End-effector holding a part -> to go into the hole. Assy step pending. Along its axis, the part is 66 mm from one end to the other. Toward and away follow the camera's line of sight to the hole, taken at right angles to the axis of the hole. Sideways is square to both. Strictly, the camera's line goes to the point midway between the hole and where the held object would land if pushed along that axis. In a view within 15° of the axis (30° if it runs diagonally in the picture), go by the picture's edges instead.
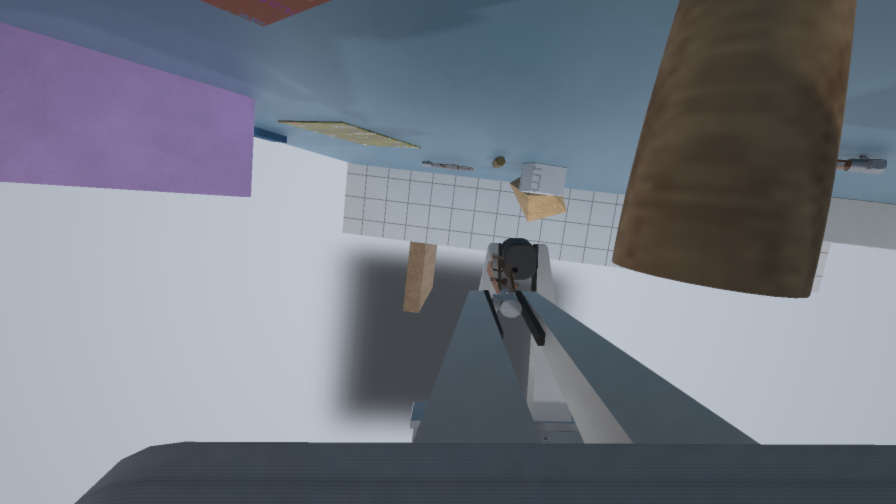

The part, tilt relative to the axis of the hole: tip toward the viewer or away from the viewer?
toward
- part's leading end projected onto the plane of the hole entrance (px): [492, 250]
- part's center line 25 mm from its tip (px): [500, 271]
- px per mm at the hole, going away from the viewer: 1.7
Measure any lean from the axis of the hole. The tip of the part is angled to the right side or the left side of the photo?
It is angled to the right side.
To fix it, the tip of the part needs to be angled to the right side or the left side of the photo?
It needs to be angled to the left side.
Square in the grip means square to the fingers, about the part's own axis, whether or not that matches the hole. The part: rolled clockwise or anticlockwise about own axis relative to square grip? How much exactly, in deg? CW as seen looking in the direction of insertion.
Can't tell exactly from this view: somewhere between 25 degrees clockwise and 12 degrees anticlockwise. A closer look or another angle would help.
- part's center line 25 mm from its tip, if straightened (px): [501, 269]
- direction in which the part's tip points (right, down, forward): [0.03, -0.28, 0.96]
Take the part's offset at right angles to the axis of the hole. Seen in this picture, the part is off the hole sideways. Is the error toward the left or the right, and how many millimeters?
Toward the left, 5 mm
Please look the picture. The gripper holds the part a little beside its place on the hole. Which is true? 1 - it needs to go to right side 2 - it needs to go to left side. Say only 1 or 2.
1
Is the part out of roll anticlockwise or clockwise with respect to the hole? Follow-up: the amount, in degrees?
Hard to tell from this view: somewhere between 21 degrees clockwise and 16 degrees anticlockwise. A closer look or another angle would help.
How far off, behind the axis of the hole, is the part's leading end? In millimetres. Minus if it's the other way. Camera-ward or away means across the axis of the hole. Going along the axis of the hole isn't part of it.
-16
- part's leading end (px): [495, 256]
